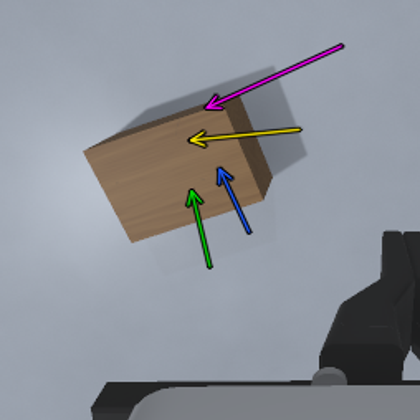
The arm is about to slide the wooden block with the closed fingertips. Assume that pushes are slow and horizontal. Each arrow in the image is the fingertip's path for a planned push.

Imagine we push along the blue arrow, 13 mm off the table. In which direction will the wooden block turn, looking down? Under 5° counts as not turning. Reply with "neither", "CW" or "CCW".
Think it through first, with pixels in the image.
The push goes from [249, 232] to [219, 169].
In the image, it goes mostly up.
The center of mass is at [186, 165].
The push's line passes right of the center of mass.
Pushing up, right of the center of mass, turns it counterclockwise.
Answer: CCW
